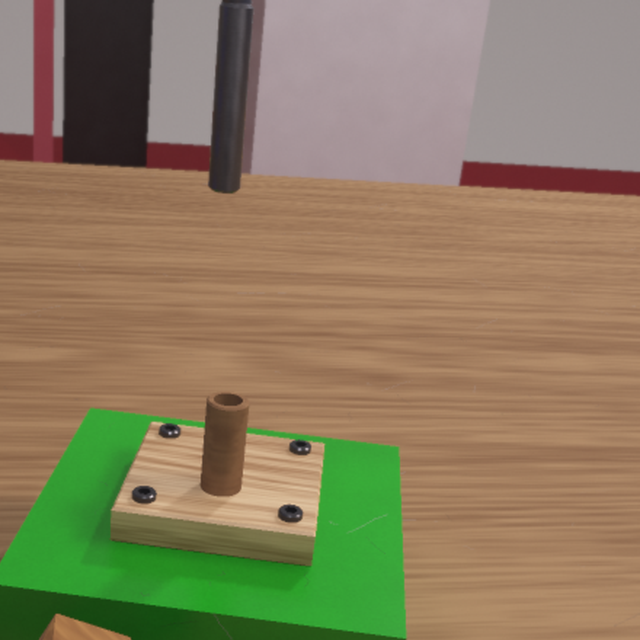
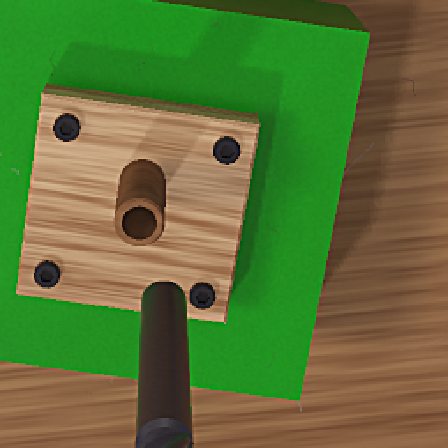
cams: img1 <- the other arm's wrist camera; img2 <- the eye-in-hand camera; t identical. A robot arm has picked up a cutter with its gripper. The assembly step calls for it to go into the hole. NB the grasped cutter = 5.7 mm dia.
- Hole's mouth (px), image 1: (228, 399)
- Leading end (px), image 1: (224, 190)
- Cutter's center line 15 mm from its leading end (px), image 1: (229, 103)
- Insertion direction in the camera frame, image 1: [-0.10, 0.90, 0.42]
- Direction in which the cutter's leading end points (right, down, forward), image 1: [-0.09, 0.90, 0.42]
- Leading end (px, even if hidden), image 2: (163, 299)
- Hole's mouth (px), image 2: (139, 223)
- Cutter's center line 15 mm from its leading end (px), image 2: (164, 360)
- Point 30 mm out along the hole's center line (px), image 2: (133, 305)
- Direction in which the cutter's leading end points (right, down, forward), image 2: [-0.01, -0.20, 0.98]
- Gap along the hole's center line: 45 mm
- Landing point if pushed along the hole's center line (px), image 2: (165, 176)
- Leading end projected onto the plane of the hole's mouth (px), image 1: (206, 416)

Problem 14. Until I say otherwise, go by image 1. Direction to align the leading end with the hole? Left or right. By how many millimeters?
4 mm right

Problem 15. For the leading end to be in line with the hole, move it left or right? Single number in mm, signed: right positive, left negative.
4

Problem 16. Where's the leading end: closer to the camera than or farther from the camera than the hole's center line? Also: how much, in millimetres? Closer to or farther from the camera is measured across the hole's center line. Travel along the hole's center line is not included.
8 mm closer

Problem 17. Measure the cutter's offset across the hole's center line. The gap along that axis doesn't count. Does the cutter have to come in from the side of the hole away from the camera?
No

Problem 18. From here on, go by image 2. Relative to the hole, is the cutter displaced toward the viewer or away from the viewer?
Toward the viewer

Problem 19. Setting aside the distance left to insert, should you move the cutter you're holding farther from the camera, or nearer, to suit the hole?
Farther
